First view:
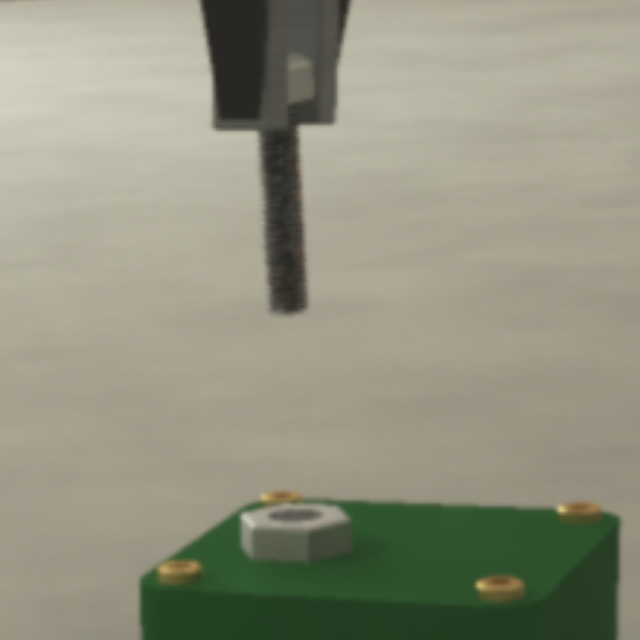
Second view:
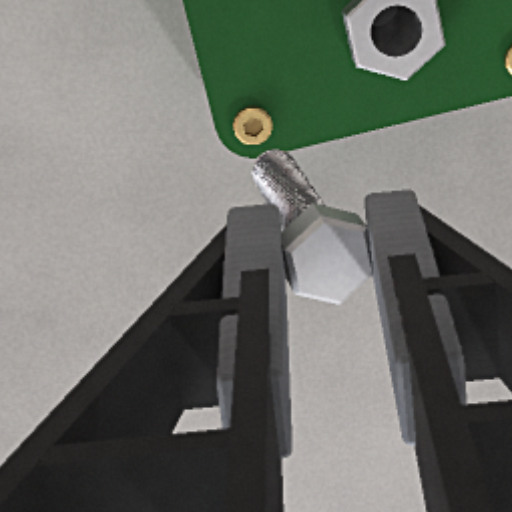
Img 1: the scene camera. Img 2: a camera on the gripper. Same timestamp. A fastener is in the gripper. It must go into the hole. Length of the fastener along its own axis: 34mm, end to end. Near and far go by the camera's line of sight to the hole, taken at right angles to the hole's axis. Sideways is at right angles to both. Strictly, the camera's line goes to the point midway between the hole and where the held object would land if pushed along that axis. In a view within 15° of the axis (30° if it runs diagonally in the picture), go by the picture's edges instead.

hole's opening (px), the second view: (396, 31)
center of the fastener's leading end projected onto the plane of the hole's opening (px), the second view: (259, 120)
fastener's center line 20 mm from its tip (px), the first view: (279, 164)
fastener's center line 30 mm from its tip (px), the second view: (324, 250)
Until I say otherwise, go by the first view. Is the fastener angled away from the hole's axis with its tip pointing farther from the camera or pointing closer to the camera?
farther
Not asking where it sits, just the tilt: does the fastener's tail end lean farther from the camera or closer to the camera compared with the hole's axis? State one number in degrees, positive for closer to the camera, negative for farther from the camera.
5
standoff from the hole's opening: 23.2 mm
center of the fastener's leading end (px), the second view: (274, 170)
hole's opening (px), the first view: (295, 515)
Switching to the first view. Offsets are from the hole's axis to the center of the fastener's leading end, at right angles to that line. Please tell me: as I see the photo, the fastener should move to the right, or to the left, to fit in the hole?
To the right
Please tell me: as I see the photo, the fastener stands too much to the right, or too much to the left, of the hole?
Too much to the left
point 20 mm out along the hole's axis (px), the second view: (422, 65)
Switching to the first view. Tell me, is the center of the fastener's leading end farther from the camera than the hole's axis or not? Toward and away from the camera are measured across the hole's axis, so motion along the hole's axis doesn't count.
yes
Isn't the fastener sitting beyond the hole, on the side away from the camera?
Yes
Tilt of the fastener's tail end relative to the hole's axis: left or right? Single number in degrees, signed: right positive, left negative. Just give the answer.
-2
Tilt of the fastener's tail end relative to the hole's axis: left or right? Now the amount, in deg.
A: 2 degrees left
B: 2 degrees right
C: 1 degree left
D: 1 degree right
A
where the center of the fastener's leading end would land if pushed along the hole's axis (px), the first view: (289, 477)
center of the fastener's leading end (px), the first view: (287, 310)
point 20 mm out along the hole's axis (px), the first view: (293, 365)
